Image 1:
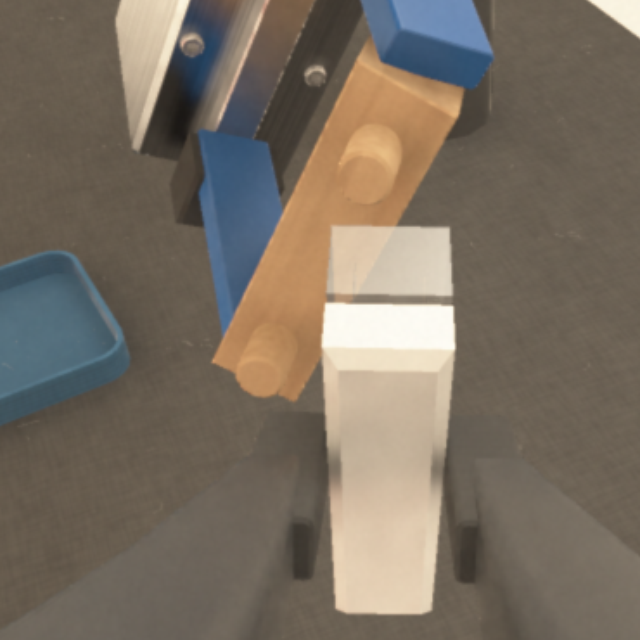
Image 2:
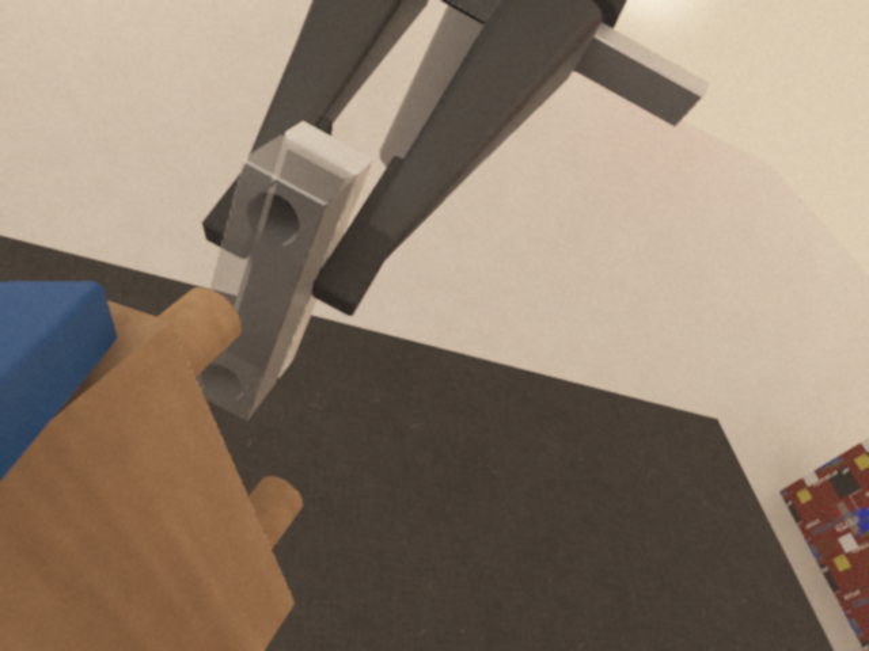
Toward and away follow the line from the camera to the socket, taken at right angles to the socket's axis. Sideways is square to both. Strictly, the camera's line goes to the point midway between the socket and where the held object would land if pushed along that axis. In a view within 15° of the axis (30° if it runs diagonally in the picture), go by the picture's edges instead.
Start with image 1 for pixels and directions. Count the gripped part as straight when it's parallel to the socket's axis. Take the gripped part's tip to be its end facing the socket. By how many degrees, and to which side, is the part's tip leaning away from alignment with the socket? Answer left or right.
8.0 degrees, left

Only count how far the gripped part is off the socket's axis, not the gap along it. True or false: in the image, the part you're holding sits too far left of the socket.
True

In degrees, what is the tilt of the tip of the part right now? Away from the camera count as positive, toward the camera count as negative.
-11.5°
